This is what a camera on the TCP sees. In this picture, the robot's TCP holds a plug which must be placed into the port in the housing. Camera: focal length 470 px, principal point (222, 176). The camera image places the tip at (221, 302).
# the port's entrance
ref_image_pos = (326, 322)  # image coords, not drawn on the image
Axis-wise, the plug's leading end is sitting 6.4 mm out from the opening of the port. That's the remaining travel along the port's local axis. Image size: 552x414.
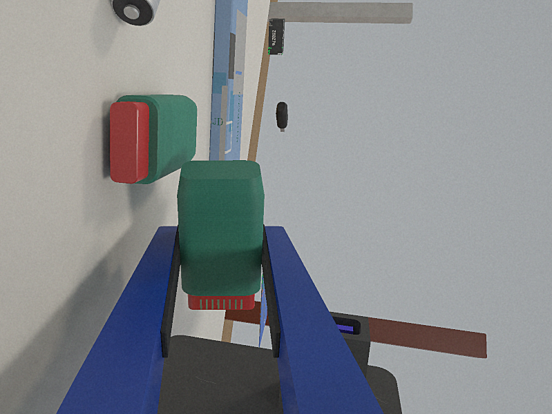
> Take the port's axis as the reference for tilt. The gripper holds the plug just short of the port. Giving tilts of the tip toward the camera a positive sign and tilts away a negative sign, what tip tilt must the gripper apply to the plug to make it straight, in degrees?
+8°
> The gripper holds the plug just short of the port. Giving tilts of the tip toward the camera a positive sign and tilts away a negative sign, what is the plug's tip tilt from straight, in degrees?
-8°
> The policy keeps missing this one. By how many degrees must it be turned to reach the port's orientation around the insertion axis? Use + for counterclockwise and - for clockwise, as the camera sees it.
-13°
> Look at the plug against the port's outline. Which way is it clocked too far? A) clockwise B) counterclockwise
B
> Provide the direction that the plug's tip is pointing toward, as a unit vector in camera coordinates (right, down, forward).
[0.00, 0.90, 0.44]
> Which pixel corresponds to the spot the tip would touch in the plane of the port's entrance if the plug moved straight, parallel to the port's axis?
(220, 321)
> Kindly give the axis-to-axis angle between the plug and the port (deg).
8
